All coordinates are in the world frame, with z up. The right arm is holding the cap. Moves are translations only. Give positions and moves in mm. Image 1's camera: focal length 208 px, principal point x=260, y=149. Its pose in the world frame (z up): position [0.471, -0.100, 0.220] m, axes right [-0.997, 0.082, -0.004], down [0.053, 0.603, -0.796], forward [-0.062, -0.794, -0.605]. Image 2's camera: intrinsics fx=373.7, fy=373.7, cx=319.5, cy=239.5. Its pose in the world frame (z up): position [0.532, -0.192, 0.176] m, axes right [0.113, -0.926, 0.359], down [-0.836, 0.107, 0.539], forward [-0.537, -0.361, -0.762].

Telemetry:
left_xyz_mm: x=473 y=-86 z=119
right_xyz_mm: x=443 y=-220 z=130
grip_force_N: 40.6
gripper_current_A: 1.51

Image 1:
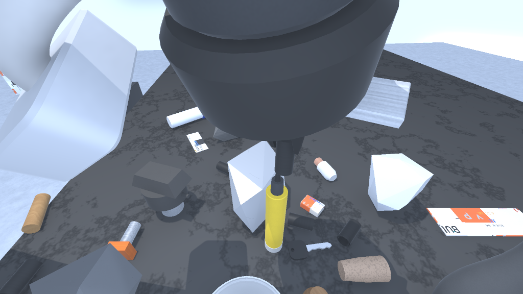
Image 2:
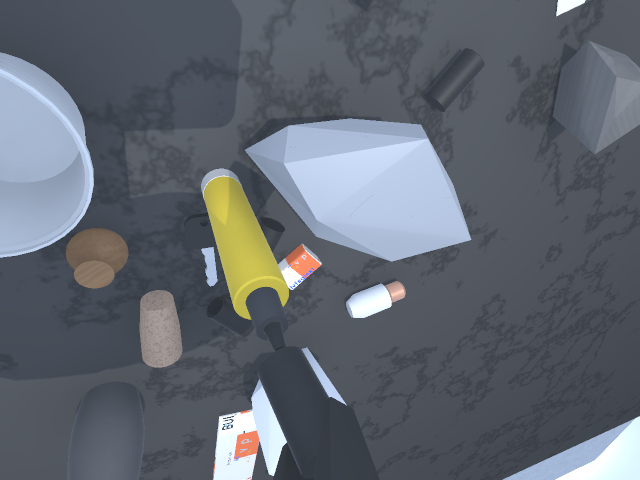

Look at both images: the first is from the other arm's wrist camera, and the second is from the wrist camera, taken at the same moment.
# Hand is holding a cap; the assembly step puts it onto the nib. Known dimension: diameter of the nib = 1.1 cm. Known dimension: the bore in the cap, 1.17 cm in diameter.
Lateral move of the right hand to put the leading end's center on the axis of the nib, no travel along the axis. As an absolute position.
x=447 y=-220 z=130
